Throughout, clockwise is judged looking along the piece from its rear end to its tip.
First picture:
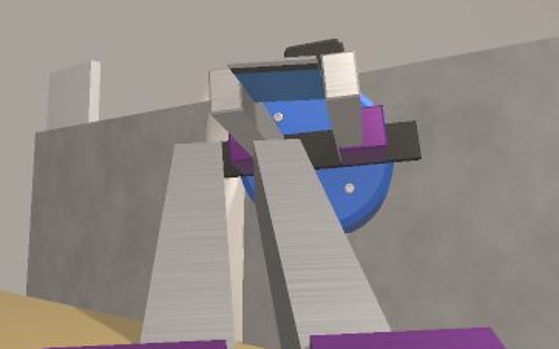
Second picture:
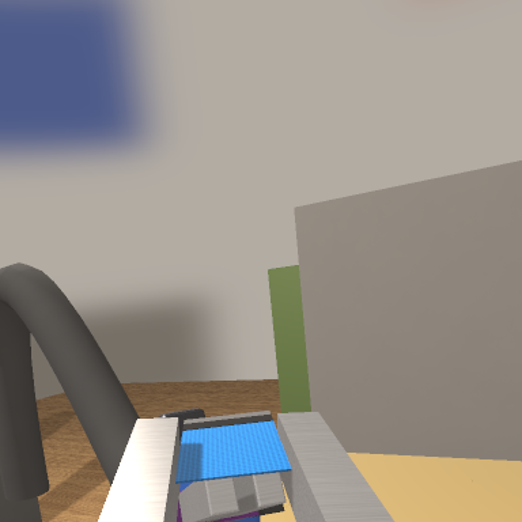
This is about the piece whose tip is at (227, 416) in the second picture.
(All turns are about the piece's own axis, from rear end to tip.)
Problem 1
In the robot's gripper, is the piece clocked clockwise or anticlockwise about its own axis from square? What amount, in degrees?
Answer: 5 deg anticlockwise
